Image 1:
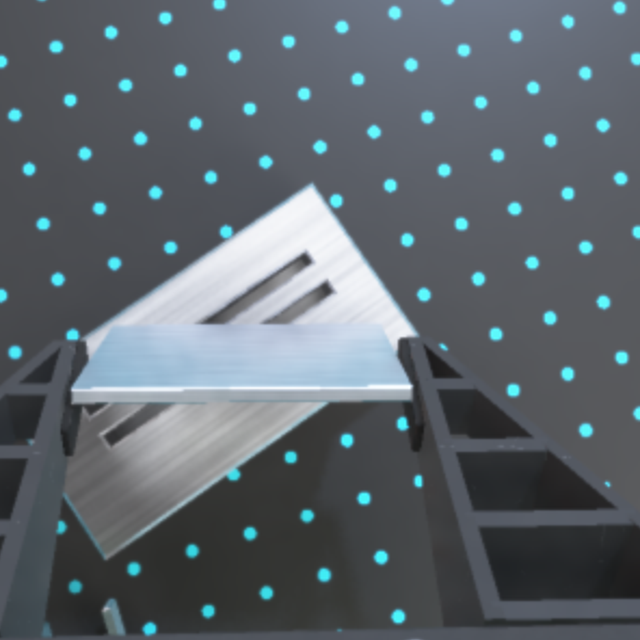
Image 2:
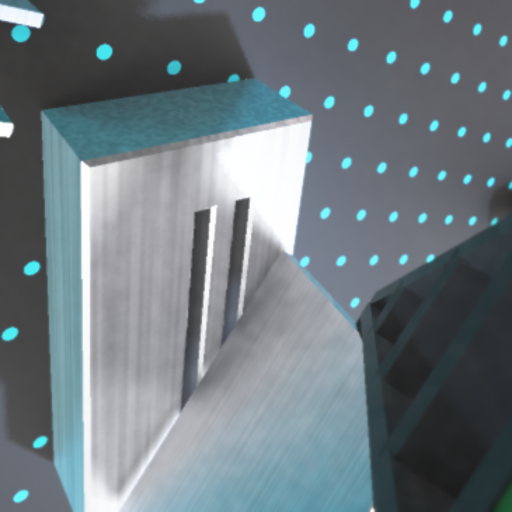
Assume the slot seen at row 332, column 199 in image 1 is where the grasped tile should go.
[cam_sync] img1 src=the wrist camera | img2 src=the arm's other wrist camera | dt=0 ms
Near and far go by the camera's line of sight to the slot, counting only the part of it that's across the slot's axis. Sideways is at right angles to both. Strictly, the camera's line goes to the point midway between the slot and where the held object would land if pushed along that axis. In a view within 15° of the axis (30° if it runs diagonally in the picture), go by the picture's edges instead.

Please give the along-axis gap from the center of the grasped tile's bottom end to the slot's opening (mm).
1
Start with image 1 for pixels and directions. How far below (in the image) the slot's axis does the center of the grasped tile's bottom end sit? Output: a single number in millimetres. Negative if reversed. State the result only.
0
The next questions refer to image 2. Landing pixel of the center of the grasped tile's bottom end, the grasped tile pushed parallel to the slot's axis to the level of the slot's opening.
(203, 377)
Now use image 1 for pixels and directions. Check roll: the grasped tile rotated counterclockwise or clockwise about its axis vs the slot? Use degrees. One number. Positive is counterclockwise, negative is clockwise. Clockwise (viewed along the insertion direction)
-34.1
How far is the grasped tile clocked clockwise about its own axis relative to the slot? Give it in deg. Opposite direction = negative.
+34.1
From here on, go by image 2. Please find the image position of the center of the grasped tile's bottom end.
(205, 381)
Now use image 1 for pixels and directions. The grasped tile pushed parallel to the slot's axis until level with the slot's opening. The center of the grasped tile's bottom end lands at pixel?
(247, 329)
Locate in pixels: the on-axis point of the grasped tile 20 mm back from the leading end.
(244, 360)
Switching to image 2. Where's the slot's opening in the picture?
(231, 331)
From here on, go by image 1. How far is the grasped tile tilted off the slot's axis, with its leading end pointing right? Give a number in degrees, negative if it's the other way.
+1.0
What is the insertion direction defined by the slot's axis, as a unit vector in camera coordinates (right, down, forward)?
[-0.04, 0.13, 0.99]
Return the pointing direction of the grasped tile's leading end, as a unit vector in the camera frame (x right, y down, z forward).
[-0.02, -0.14, 0.99]
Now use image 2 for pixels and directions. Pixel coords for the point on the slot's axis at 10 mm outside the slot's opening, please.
(266, 374)
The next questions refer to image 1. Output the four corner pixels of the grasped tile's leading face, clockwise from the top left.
(112, 324), (380, 323), (380, 334), (113, 336)
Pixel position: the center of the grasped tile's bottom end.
(247, 329)
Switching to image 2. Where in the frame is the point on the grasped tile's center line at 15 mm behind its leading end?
(239, 450)
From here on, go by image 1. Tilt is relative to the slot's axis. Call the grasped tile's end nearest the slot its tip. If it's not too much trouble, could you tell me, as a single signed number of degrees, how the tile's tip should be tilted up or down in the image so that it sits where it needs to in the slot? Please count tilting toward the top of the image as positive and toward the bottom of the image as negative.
-15.4°
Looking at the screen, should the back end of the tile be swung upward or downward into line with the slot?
upward
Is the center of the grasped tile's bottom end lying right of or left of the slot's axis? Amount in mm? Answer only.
9 mm right
